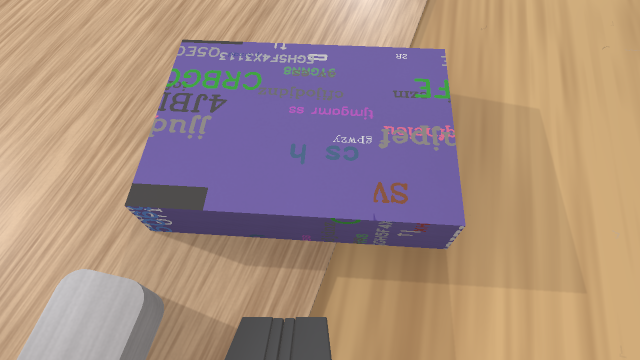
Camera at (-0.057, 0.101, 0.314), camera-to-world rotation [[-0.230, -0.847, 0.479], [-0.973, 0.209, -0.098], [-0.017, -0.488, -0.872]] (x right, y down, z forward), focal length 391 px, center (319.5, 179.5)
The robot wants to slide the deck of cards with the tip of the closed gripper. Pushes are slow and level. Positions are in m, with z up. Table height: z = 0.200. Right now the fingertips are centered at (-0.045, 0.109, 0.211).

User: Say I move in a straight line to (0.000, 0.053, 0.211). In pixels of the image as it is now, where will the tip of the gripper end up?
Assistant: (435, 153)

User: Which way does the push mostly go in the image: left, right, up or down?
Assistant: up

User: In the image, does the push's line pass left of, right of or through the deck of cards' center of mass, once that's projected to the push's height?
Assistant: Right of it

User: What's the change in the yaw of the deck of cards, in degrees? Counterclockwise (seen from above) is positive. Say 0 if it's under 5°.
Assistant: 33
